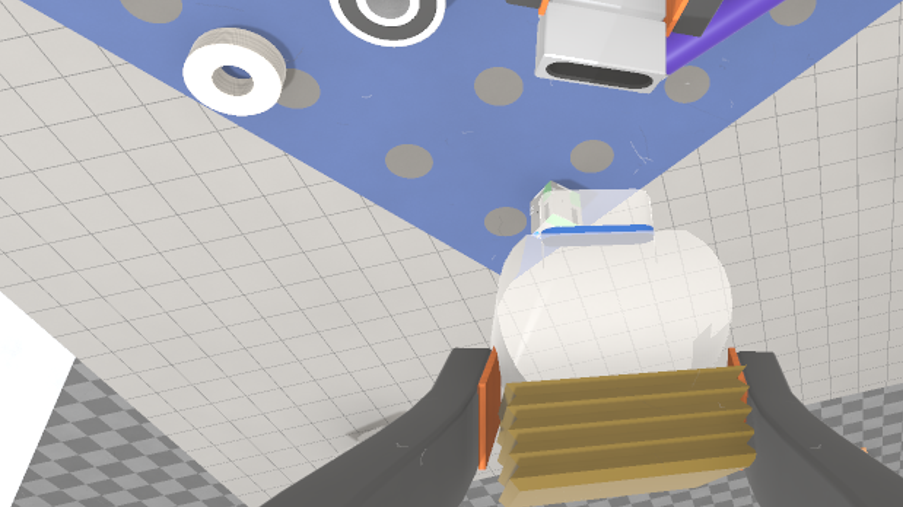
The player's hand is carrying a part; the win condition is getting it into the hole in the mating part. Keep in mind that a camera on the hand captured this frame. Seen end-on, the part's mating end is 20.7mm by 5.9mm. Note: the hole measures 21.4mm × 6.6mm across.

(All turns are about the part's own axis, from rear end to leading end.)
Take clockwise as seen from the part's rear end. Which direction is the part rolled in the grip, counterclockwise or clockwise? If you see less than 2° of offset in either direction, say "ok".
Clockwise

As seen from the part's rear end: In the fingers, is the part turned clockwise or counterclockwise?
Clockwise

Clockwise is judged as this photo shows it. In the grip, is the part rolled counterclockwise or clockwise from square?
Clockwise
